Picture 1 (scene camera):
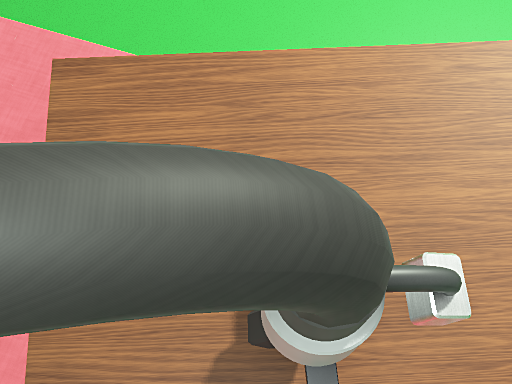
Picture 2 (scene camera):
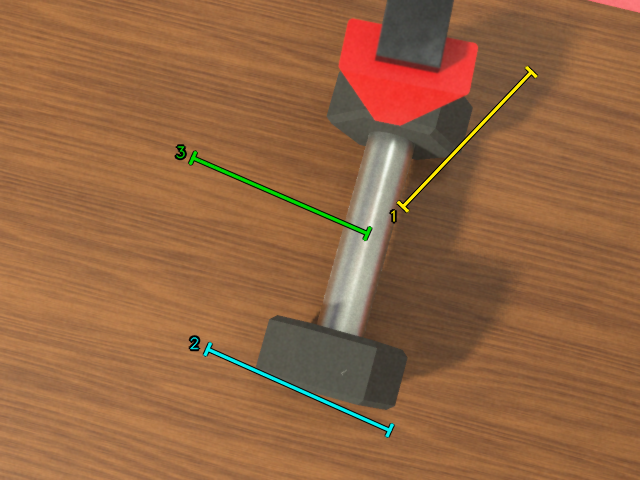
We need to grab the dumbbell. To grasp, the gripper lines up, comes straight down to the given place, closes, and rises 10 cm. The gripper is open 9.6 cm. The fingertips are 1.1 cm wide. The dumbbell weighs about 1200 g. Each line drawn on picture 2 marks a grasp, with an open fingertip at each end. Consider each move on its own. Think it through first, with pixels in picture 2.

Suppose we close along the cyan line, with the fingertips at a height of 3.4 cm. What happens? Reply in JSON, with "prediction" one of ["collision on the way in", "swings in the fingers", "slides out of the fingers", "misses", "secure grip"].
Open fingertips: (207, 349) and (389, 430)
Way in: clear.
The fingers overlap it by 2.7 cm from their tips.
They meet a corner or a slope.
That's too steep for friction to hold.
Answer: {"prediction": "slides out of the fingers"}

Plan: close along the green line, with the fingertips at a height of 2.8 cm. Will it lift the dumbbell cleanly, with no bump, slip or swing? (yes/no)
Open fingertips: (193, 157) and (367, 233)
Way in: a finger hits the dumbbell at (365, 239).
Answer: no
